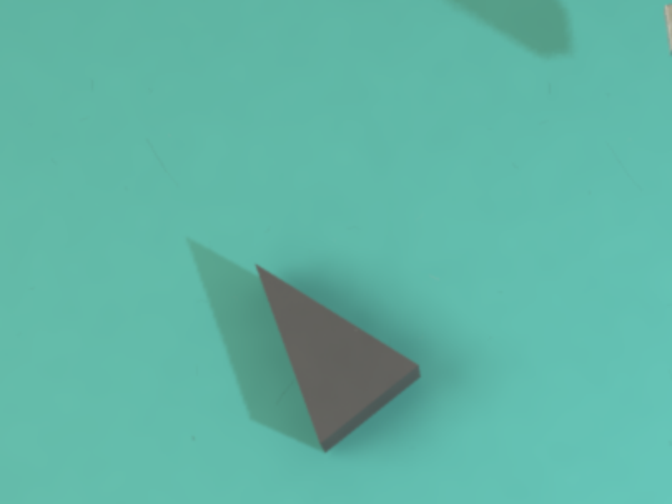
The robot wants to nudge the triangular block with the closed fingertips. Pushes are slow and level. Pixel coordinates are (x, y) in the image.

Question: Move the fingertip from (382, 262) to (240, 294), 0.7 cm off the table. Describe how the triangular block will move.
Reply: It slides, and turns counterclockwise by about 25° (seen from above).
